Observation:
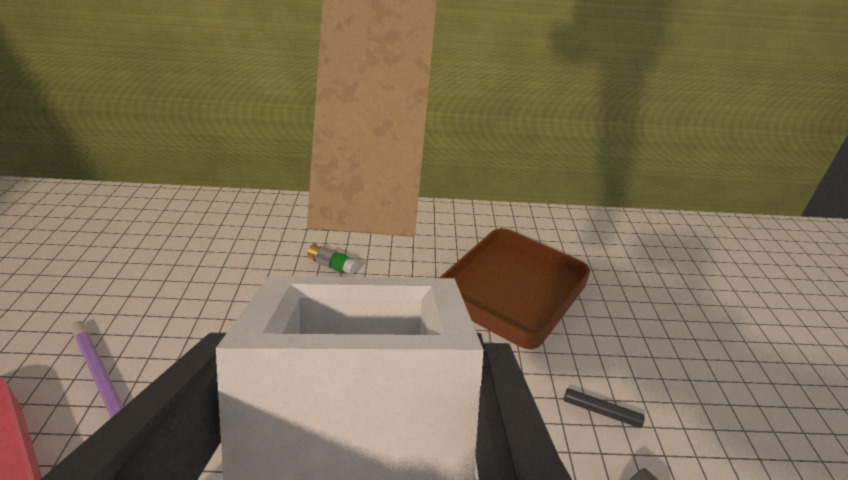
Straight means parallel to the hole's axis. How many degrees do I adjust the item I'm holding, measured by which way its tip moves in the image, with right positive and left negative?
4°

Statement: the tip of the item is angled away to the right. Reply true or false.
false

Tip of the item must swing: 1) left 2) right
2

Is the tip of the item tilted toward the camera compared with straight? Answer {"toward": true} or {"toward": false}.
{"toward": true}

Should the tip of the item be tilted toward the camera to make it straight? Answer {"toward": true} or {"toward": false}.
{"toward": false}

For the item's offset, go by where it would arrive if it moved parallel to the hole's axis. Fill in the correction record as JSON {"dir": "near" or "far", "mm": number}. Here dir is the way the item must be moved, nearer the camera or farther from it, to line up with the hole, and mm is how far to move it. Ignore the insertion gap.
{"dir": "near", "mm": 5.2}

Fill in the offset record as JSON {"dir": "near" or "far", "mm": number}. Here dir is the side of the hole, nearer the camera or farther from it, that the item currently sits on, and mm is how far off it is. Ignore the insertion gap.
{"dir": "far", "mm": 5.2}
